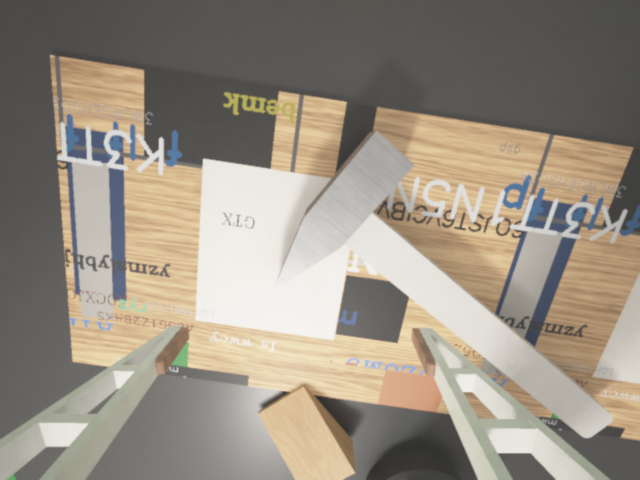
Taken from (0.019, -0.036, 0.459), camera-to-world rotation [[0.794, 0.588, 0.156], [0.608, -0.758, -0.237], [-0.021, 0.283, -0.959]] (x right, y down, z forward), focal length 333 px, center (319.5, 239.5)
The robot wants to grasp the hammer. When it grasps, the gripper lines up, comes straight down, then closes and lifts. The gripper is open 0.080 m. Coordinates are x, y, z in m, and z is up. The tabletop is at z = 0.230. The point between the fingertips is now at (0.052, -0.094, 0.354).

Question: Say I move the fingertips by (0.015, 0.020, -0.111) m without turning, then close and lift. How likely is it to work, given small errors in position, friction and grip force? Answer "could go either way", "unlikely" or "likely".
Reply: could go either way

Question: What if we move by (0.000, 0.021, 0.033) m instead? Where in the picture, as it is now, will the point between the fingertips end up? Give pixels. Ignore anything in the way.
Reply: (339, 347)

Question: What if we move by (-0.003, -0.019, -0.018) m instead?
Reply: (270, 336)

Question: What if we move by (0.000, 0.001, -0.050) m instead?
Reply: (308, 276)

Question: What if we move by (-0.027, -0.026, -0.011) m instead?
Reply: (209, 326)

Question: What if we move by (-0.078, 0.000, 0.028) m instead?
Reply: (31, 221)

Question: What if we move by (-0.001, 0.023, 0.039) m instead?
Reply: (343, 353)

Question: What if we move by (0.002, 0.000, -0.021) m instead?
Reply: (306, 307)

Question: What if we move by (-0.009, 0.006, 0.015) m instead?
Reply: (282, 330)
